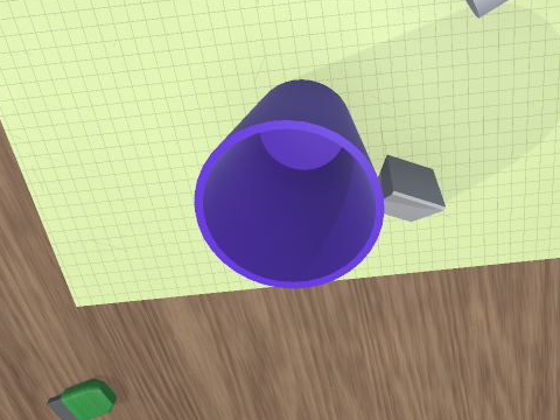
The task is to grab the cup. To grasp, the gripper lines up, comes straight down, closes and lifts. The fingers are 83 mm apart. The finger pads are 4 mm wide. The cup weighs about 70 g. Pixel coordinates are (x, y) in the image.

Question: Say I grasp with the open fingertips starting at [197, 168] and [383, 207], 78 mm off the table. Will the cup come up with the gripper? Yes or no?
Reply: Yes
